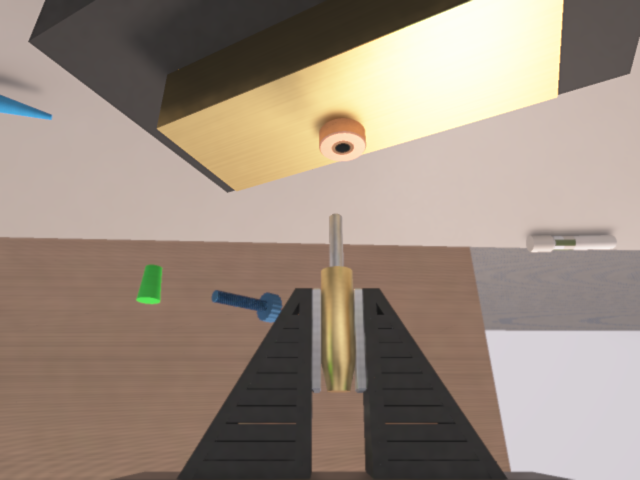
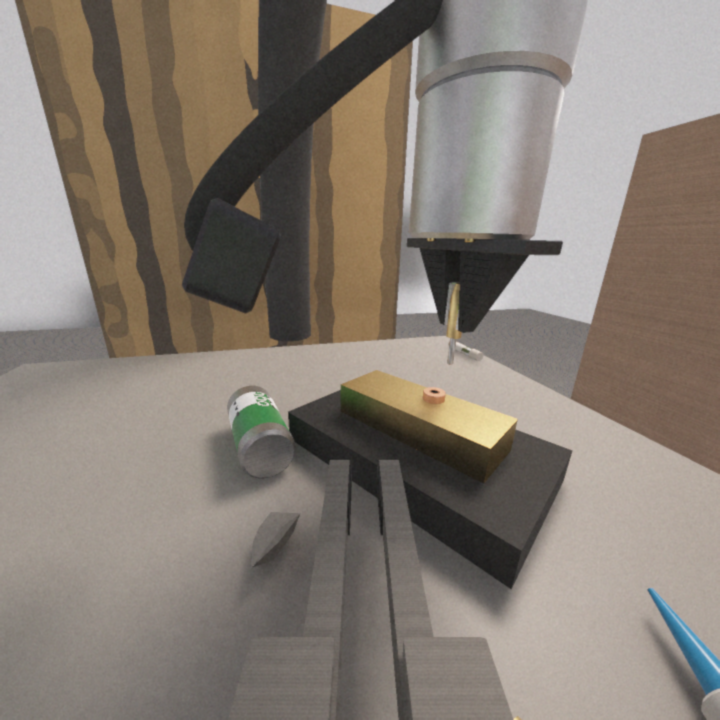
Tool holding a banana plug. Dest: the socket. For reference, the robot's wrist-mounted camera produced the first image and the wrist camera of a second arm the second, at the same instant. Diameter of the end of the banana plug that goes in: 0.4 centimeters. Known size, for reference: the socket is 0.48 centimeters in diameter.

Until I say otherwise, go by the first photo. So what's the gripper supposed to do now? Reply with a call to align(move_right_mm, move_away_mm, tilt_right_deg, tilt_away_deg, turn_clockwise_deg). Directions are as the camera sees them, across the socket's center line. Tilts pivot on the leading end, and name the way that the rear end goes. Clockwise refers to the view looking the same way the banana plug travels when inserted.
align(3.0, -7.4, 1, 0, 0)
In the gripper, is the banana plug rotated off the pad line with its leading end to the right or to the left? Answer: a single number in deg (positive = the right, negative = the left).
0
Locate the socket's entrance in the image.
[342, 147]
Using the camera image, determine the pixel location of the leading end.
[335, 215]
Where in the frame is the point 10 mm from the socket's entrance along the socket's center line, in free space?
[344, 175]
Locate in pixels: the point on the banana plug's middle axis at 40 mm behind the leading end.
[338, 351]
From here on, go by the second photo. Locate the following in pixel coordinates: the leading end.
[449, 364]
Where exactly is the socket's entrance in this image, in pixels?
[434, 391]
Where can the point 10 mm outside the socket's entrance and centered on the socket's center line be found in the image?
[436, 377]
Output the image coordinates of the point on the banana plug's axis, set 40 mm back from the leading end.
[458, 300]
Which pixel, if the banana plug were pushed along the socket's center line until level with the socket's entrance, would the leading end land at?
[446, 391]
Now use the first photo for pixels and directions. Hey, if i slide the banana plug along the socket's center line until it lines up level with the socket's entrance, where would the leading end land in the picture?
[333, 162]
